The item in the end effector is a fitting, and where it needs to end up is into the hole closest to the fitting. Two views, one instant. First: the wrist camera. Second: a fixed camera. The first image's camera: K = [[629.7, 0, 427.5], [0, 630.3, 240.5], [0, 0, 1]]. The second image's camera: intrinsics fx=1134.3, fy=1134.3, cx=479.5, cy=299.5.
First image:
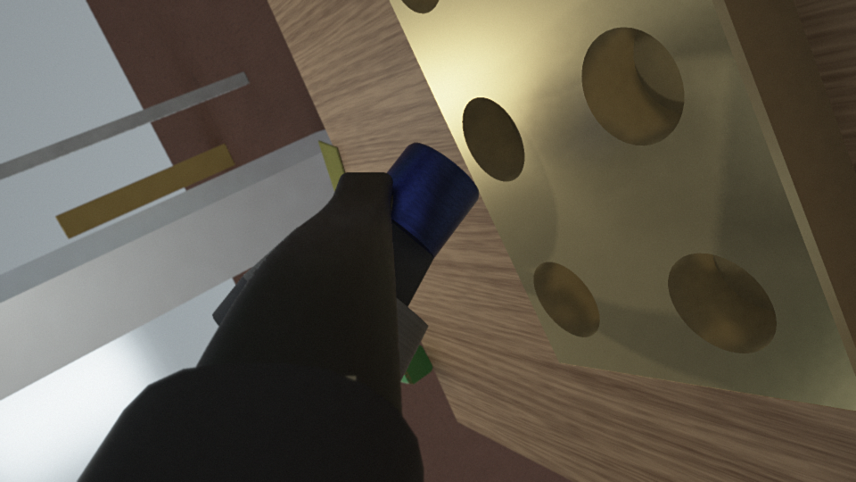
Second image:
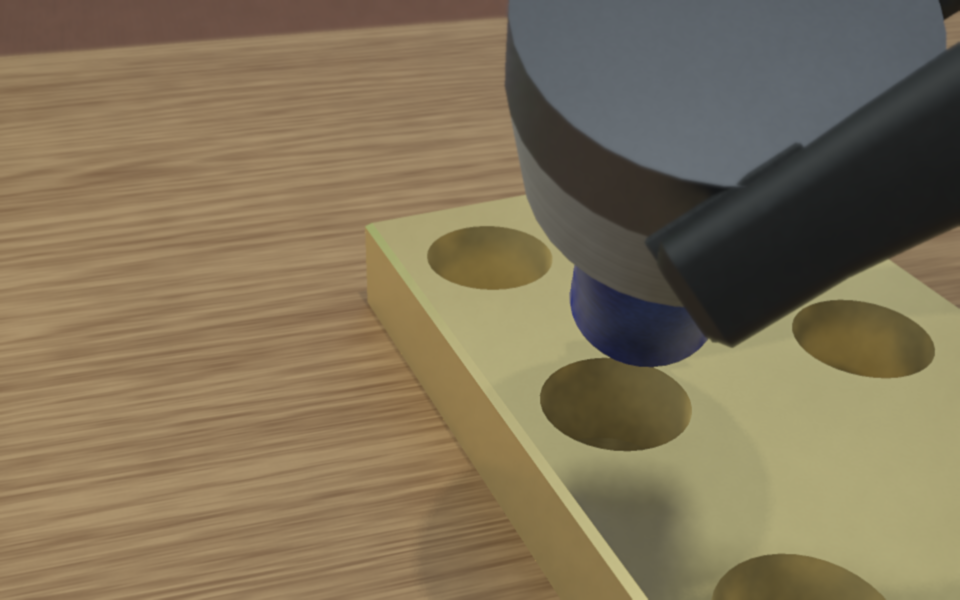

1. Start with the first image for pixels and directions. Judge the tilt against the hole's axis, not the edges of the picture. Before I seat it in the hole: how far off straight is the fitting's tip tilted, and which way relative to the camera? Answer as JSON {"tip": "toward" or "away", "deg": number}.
{"tip": "toward", "deg": 14}
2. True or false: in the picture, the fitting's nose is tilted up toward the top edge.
True
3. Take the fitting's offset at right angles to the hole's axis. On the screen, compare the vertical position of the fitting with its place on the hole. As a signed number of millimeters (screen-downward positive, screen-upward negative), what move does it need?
-1 mm
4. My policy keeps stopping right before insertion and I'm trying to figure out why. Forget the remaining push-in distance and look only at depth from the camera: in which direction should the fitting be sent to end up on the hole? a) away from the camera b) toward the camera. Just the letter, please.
a
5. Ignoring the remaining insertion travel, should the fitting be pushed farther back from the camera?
Yes.
